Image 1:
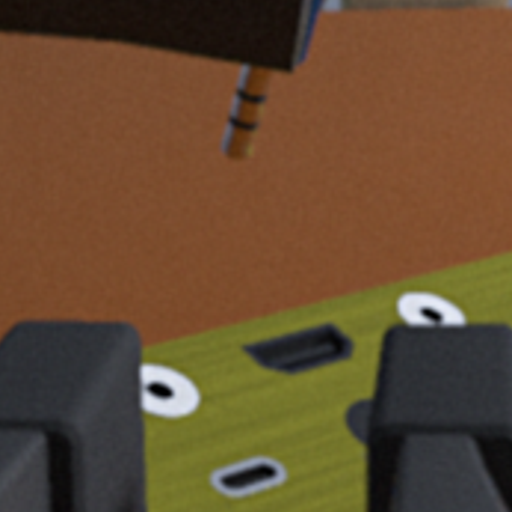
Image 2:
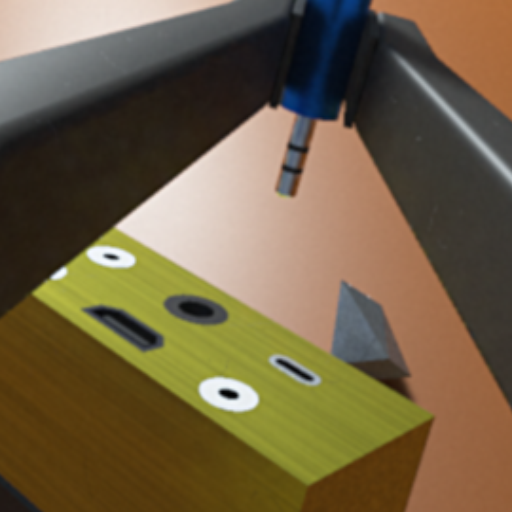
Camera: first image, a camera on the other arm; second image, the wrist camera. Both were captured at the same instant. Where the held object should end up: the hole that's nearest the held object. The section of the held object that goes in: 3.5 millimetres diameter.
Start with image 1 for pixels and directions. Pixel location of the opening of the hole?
(160, 390)
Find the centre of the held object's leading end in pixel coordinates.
(234, 154)
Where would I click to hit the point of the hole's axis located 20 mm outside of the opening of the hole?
(202, 256)
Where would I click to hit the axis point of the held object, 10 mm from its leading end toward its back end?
(255, 77)
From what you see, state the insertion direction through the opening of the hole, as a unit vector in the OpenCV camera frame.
[-0.28, 0.82, 0.50]
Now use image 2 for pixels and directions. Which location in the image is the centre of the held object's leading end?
(284, 195)
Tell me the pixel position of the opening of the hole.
(228, 394)
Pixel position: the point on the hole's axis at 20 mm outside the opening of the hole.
(261, 278)
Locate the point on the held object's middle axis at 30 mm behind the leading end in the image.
(336, 10)
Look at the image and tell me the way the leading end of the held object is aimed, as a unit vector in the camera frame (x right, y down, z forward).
[-0.28, 0.95, 0.16]
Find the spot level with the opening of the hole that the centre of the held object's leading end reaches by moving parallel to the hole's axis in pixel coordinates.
(229, 394)
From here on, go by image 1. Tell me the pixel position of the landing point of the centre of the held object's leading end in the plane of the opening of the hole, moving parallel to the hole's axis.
(160, 390)
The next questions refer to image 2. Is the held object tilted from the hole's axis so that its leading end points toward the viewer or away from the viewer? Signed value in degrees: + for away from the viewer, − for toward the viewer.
2
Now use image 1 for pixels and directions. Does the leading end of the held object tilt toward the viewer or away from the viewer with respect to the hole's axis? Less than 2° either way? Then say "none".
none
